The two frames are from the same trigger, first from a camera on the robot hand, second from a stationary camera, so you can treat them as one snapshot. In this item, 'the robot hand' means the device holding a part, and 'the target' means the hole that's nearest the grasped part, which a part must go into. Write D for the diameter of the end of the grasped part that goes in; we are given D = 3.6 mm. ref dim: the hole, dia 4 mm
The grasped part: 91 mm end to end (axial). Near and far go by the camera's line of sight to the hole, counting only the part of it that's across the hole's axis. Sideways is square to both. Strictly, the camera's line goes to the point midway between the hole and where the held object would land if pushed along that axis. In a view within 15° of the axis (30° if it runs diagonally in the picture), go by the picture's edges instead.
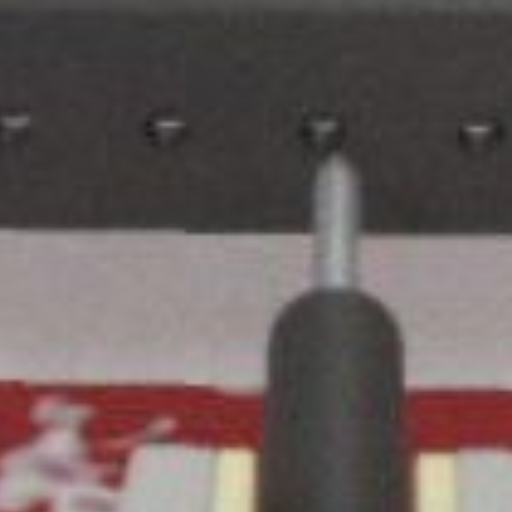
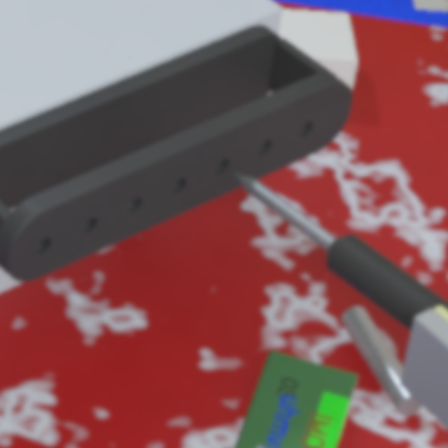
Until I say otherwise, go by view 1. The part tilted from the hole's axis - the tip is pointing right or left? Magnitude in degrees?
0°
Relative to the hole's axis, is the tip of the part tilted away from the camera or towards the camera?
away
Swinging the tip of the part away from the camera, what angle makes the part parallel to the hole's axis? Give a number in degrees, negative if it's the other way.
-2
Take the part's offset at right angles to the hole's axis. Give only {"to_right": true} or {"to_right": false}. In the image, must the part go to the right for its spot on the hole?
{"to_right": false}
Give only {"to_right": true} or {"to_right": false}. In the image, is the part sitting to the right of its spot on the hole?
{"to_right": true}
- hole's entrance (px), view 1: (323, 132)
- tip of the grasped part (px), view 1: (337, 154)
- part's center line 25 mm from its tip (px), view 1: (336, 286)
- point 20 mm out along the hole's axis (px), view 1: (320, 240)
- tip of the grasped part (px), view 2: (234, 173)
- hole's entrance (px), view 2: (222, 166)
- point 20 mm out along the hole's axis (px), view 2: (281, 212)
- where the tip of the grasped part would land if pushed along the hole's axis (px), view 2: (226, 166)
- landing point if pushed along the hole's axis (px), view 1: (337, 139)
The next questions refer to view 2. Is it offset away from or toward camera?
Away
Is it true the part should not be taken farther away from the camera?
Yes
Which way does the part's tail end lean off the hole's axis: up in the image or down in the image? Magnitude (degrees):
2° up
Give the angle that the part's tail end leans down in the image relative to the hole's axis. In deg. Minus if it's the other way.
-2
